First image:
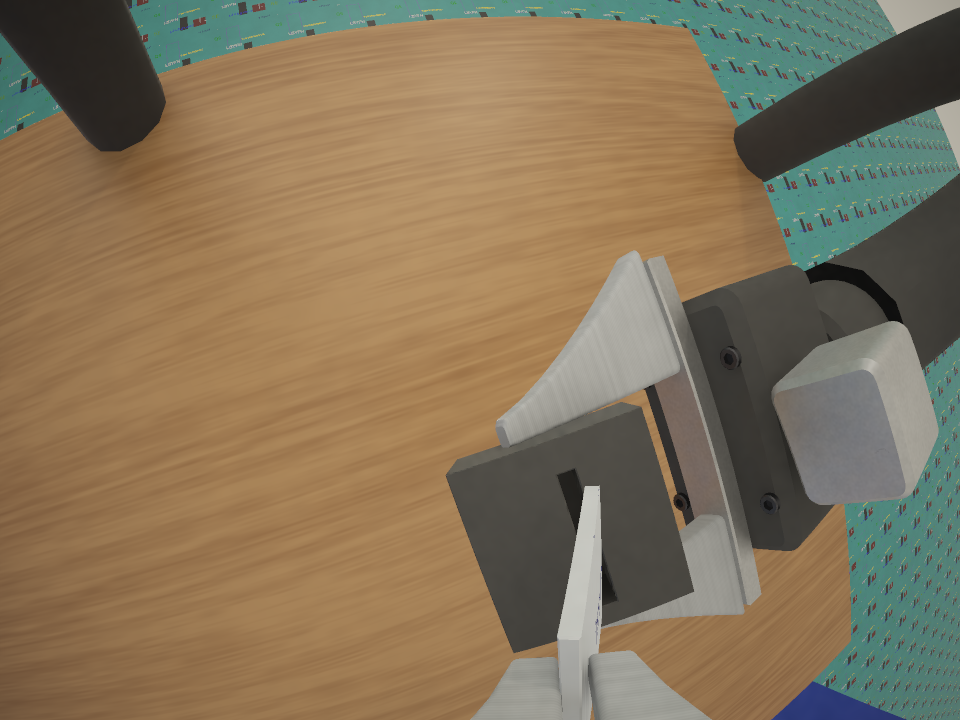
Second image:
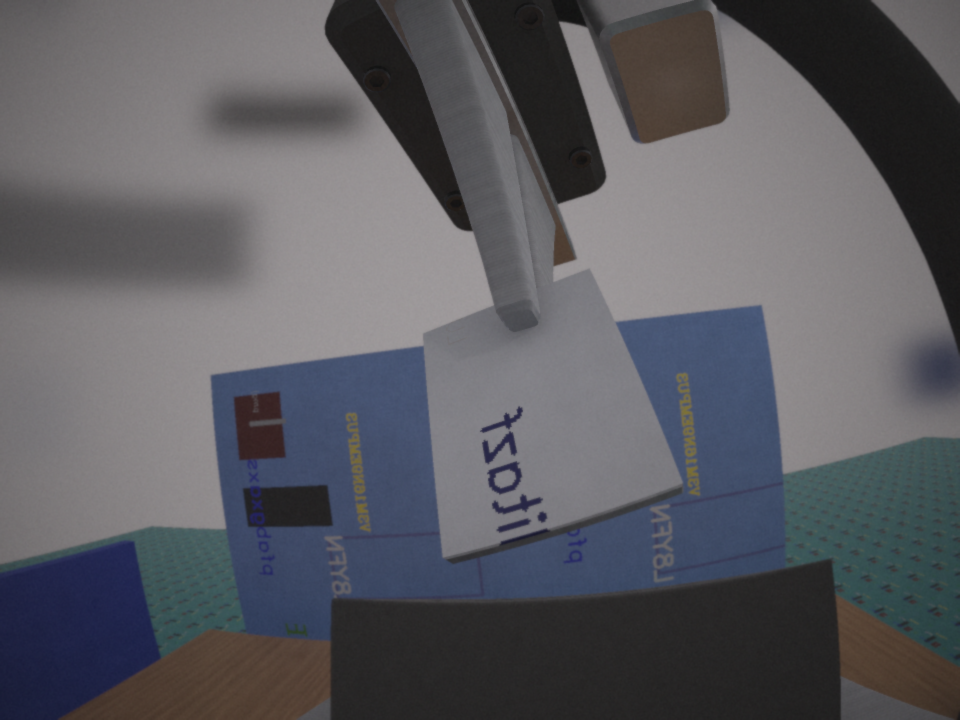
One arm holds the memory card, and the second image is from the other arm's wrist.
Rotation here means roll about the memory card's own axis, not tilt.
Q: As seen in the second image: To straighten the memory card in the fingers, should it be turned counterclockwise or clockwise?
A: counterclockwise
